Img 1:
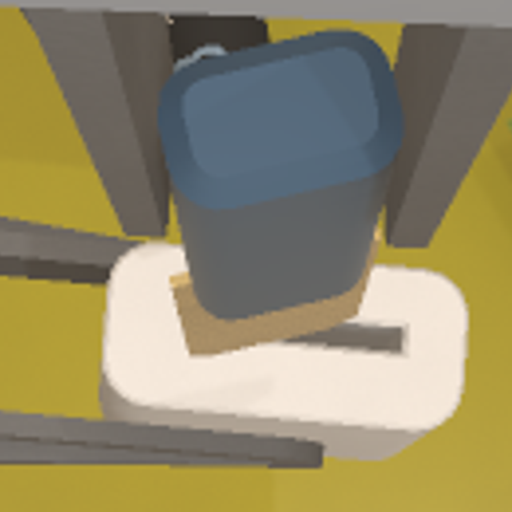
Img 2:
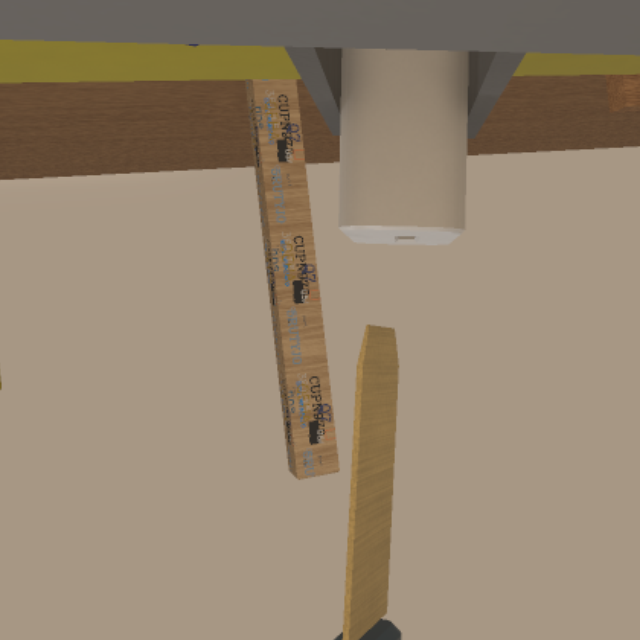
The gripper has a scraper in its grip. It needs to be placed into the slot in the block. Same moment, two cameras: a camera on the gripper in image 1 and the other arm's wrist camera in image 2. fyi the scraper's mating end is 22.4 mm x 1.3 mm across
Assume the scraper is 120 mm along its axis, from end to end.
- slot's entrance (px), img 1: (318, 331)
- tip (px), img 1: (271, 339)
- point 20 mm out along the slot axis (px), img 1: (336, 306)
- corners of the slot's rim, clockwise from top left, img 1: (233, 310), (404, 327), (402, 351), (231, 335)
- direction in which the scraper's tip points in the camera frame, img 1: [-0.01, 0.02, 1.00]
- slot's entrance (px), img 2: (406, 239)
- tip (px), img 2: (381, 326)
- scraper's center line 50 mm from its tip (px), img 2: (368, 576)
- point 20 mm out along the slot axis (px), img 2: (404, 332)
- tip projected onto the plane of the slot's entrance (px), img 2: (383, 237)
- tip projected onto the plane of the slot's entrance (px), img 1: (259, 360)

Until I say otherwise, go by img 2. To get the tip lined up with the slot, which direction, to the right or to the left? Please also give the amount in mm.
right, 5.0 mm

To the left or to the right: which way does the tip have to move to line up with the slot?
right

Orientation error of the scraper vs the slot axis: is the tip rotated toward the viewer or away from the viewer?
away

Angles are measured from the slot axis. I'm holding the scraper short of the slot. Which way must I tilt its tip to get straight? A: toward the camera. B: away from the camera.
A

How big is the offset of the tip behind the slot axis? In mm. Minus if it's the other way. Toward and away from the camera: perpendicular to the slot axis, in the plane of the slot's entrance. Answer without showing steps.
-8.0

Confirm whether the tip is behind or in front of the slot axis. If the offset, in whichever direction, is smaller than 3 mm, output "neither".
in front

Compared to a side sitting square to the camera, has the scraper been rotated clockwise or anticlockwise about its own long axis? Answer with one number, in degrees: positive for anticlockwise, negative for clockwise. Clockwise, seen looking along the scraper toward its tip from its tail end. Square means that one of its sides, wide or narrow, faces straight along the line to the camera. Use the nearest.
19

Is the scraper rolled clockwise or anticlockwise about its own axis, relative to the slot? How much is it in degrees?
anticlockwise, 18°

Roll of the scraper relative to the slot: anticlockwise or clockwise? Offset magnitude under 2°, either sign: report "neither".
anticlockwise

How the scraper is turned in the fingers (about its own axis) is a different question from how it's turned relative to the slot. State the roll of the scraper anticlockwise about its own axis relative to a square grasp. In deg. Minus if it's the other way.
16

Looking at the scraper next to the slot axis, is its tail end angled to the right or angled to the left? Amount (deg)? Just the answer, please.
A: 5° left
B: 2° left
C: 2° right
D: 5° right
B

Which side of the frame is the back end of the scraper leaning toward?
Left
